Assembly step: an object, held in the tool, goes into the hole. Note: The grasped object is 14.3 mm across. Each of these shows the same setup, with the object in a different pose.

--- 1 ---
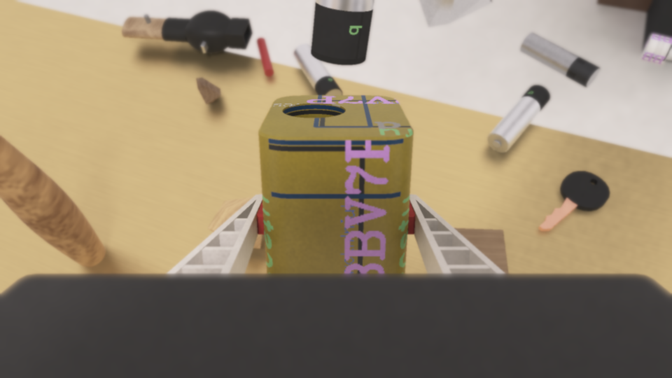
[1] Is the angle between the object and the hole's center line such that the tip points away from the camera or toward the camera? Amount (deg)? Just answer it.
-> away, 10°

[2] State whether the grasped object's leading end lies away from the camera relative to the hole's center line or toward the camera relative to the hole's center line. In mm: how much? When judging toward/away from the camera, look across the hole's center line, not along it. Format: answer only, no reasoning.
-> away, 3.3 mm

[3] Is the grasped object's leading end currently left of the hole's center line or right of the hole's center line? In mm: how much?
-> right, 6.4 mm

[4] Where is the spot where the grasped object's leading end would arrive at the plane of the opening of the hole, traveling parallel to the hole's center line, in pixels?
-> (338, 107)

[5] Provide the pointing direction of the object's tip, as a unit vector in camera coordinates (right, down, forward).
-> [-0.11, 0.84, 0.52]

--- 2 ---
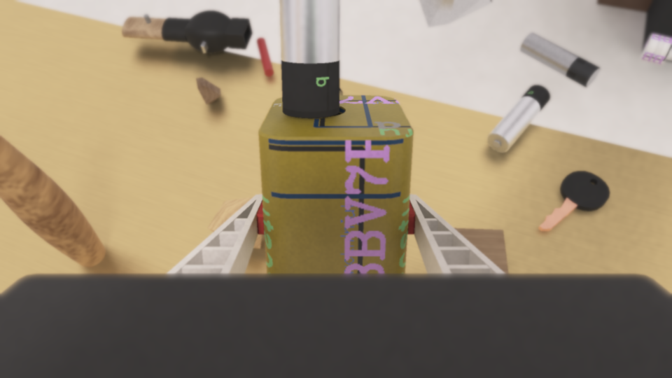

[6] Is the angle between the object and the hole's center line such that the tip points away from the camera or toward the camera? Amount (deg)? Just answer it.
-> toward, 1°

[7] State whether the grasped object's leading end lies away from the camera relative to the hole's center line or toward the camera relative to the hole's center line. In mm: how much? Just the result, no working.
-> toward, 4.5 mm

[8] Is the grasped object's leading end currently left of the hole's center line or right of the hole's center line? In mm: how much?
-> left, 0.8 mm

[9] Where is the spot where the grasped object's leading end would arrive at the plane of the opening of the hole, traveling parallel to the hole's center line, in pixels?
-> (311, 114)

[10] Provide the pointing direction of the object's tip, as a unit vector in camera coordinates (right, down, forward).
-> [-0.01, 0.93, 0.37]

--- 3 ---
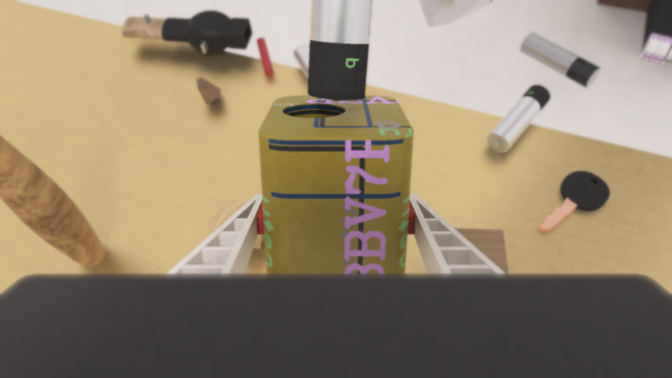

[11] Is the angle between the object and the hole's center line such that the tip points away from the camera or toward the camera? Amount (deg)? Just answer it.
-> toward, 3°

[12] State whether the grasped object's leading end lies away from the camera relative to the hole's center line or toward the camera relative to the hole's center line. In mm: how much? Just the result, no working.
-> toward, 5.0 mm

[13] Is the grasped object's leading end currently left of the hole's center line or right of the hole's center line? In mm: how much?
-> right, 5.6 mm

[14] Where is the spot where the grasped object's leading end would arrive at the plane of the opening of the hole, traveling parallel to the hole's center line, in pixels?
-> (336, 114)

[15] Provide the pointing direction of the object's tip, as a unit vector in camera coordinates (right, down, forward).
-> [-0.06, 0.94, 0.34]

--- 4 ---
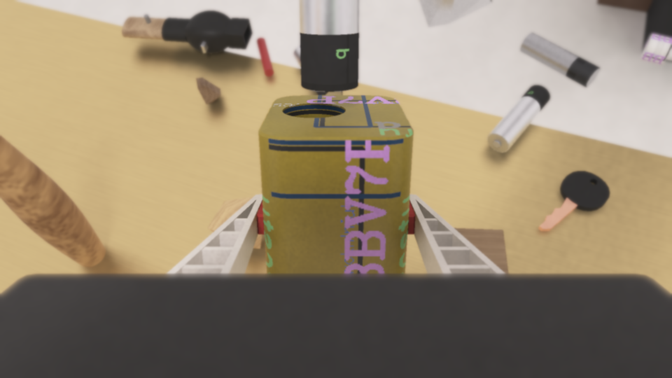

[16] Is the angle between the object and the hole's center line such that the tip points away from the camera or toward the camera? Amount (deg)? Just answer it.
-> 0°

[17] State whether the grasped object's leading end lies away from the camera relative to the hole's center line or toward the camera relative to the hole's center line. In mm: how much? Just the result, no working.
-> toward, 3.4 mm

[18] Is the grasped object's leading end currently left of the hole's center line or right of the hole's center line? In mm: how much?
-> right, 4.1 mm

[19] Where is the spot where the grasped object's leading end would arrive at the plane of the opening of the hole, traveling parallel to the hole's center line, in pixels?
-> (329, 113)

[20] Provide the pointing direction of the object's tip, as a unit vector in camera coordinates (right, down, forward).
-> [0.00, 0.93, 0.38]

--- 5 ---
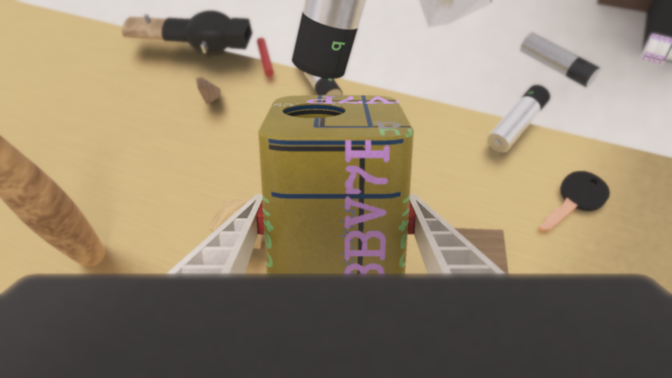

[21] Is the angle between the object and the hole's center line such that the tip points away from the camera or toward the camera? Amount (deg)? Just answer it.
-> away, 12°

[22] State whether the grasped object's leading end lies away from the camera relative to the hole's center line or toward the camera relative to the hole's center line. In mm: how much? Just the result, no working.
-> away, 4.2 mm

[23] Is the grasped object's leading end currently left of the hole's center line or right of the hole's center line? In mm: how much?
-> right, 1.2 mm

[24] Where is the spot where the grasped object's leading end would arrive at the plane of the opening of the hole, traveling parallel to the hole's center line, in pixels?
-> (318, 106)

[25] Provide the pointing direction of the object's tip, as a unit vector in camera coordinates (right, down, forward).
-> [-0.26, 0.80, 0.54]

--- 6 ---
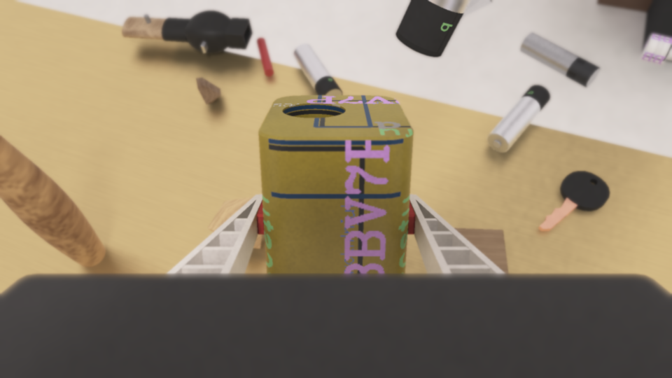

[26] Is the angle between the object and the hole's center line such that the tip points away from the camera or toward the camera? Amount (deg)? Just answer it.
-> away, 13°

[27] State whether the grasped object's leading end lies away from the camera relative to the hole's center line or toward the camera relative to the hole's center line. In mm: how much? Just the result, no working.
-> away, 18.2 mm

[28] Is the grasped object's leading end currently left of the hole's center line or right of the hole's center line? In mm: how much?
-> right, 27.6 mm

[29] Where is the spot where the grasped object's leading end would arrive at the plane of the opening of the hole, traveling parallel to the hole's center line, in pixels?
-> (415, 96)

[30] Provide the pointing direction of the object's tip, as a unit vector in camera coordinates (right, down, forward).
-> [-0.36, 0.75, 0.56]

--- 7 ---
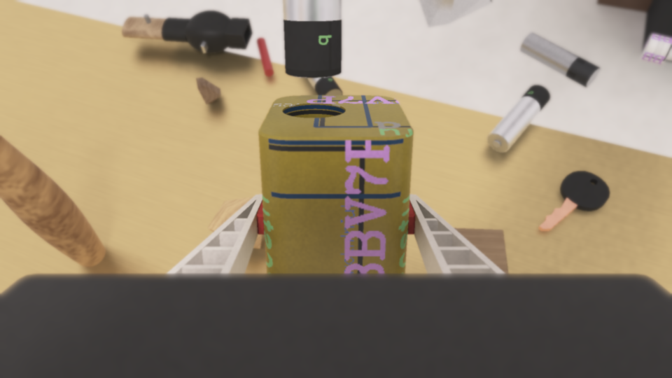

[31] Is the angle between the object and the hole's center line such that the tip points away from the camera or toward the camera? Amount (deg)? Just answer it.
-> 0°

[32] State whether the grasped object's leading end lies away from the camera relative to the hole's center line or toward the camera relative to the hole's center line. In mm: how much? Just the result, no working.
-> 0.0 mm

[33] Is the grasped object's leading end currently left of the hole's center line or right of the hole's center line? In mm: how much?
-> 0.0 mm

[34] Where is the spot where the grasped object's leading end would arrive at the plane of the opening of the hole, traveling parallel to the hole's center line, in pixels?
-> (314, 110)

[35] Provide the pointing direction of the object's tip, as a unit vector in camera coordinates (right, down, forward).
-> [0.00, 0.93, 0.38]

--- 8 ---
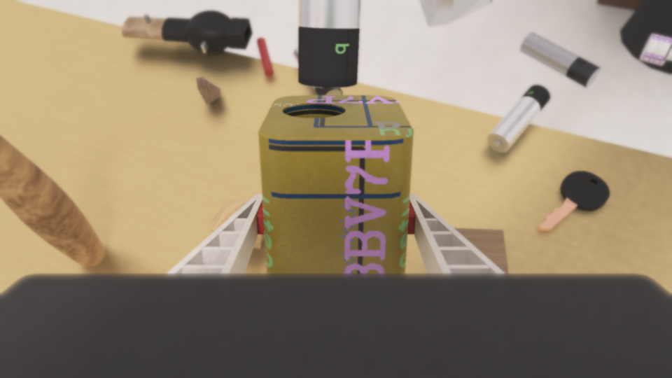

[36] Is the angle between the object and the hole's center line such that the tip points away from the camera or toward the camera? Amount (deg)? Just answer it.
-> toward, 2°

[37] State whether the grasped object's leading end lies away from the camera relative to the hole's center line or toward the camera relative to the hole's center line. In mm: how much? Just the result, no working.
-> toward, 7.2 mm

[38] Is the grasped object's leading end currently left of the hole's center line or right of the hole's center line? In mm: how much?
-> right, 3.5 mm

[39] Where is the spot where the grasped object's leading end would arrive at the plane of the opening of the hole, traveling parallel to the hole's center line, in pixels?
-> (327, 116)

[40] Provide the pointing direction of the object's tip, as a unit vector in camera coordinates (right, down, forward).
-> [-0.03, 0.94, 0.35]
